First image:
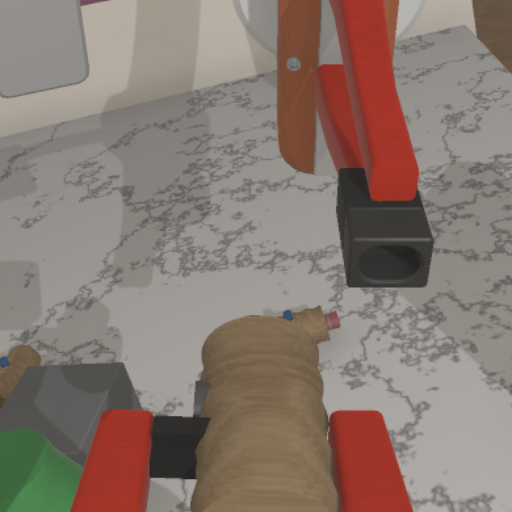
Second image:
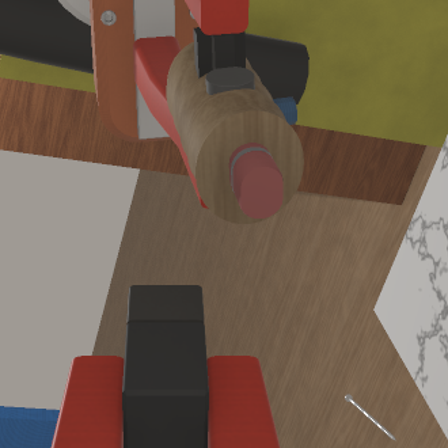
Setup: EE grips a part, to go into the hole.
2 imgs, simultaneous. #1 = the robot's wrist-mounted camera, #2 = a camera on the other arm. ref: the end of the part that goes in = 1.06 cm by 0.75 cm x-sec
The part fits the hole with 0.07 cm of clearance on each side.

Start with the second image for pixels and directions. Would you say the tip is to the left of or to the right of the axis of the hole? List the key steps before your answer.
Tip at (262, 193), hole at (165, 319)
Gap along the axis ≈ 1.8 mm
Pushed straight in, it lands at (263, 199)
Its miss has a component of 107.7 px right
Scale that way ≈ 5.85 px/mm
Offset = 107.7 / 5.85 = 18.4 mm
Final answer: right
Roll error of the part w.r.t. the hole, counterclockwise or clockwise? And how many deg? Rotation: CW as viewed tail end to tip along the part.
4° clockwise
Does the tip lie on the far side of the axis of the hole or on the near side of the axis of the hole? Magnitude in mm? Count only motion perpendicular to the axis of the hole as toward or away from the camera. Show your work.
The second image: tip at (262, 193), hole at (165, 319)
The first image: tip at (259, 329), hole at (389, 264)
Let g be the gap along the axis, d the offset away from the second image's camera, and s the offset to the right in the second image
s ≈ 18.4 mm
In the second image it looks 19.9 mm out along the axis: 0.67 g - 0.74 d + 0.07 s = 19.9
In the first image it looks 8.0 mm out along the axis: 0.69 g + 0.25 d + 0.68 s = 8.0
Solving: g = 1.9 mm, d = -23.4 mm
Final answer: 23.4 mm to the near side
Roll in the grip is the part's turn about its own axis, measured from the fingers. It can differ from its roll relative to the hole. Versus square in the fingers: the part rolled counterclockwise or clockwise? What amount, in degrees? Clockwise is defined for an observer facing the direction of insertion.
3° clockwise
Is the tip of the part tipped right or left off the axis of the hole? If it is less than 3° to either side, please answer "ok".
right
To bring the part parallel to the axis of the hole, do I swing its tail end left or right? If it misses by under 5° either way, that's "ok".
right
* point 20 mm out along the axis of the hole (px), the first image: (407, 345)
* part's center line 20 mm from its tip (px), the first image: (261, 402)
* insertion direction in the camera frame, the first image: [0.02, -0.54, 0.84]
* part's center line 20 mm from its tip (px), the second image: (234, 137)
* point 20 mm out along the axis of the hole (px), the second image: (165, 249)
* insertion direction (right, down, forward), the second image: [0.00, 0.42, -0.91]
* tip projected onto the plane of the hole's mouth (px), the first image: (259, 323)
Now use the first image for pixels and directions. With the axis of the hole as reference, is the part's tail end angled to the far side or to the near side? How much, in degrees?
8° to the near side
